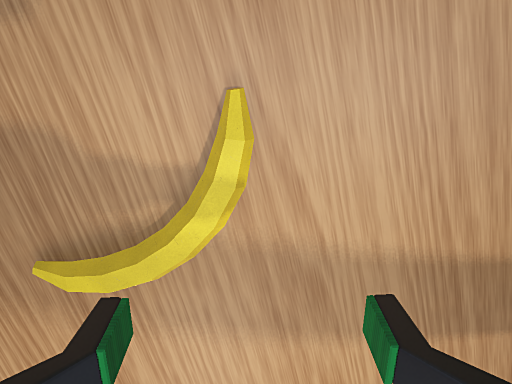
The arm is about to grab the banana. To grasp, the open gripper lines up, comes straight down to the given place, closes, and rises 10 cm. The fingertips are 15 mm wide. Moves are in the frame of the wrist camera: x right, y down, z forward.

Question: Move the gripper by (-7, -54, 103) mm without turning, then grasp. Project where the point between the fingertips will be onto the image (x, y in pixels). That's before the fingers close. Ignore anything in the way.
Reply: (240, 169)

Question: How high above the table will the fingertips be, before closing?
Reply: 6 mm

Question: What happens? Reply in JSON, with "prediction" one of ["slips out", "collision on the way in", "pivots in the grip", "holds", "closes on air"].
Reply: {"prediction": "holds"}

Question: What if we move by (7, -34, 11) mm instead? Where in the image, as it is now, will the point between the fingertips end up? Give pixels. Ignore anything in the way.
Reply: (267, 210)

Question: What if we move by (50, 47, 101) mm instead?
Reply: (336, 340)

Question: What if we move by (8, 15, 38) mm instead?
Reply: (269, 322)

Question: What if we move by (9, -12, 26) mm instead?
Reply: (271, 263)
